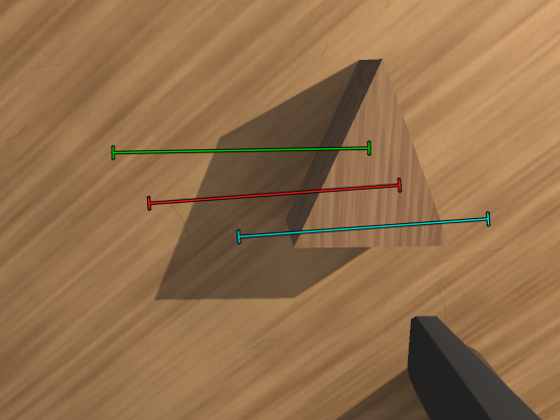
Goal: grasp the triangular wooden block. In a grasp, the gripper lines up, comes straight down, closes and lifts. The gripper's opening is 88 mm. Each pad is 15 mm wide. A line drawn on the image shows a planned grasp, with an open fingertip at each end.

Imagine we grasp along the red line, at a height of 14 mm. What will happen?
A finger hits the triangular wooden block on the way in.
